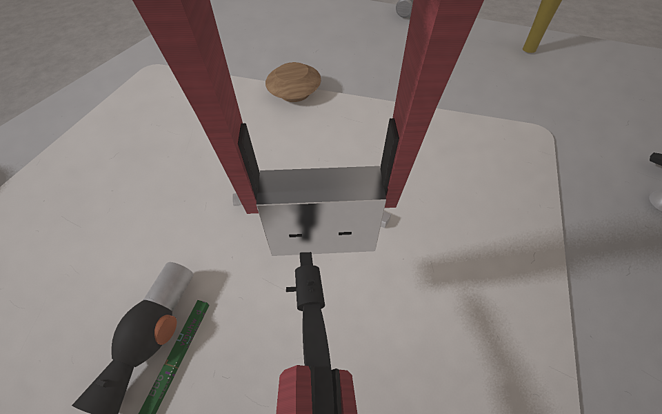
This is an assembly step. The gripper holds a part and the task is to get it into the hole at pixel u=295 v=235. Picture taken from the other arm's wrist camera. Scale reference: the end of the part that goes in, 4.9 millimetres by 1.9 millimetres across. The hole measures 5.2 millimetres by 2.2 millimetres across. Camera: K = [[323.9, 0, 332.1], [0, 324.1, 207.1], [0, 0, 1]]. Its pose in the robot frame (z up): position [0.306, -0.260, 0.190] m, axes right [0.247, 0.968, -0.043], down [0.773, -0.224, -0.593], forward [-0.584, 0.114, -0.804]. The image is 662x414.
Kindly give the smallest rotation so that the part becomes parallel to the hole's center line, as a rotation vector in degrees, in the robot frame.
[1, 3, -5]

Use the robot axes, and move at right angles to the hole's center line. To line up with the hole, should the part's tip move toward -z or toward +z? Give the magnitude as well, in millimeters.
+z, 9.3 mm

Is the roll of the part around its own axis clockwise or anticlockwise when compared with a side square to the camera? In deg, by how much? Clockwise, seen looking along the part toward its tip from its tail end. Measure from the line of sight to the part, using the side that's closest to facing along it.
Hard to tell from this view: somewhere between 17° clockwise and 18° anticlockwise. A closer look or another angle would help.

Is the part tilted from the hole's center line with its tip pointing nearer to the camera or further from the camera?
further

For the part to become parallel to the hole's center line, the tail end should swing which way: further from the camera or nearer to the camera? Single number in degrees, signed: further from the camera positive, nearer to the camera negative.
4

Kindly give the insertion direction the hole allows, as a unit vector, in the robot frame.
[-0.98, 0.19, -0.01]

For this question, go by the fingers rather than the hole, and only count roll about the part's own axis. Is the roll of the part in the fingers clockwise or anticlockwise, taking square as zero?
anticlockwise

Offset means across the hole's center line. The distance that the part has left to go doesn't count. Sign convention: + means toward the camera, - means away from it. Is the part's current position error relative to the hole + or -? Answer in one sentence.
The error is -.

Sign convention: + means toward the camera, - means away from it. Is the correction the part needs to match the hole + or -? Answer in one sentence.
The correction is +.

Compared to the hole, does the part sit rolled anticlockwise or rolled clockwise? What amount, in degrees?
Hard to tell from this view: probably between 31° clockwise and 4° anticlockwise. I'd look again from closer, or from another side.

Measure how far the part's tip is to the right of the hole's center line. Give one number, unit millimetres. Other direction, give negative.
4.1

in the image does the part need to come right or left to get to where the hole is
left

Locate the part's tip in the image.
(305,253)

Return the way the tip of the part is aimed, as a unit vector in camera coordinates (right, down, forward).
[-0.14, -0.75, 0.65]

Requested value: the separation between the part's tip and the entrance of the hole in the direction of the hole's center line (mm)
3.1 mm

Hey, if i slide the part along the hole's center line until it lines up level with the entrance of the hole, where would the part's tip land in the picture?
(305,247)

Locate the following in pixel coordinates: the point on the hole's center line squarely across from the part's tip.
(295,242)

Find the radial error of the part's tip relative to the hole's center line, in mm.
9.8 mm
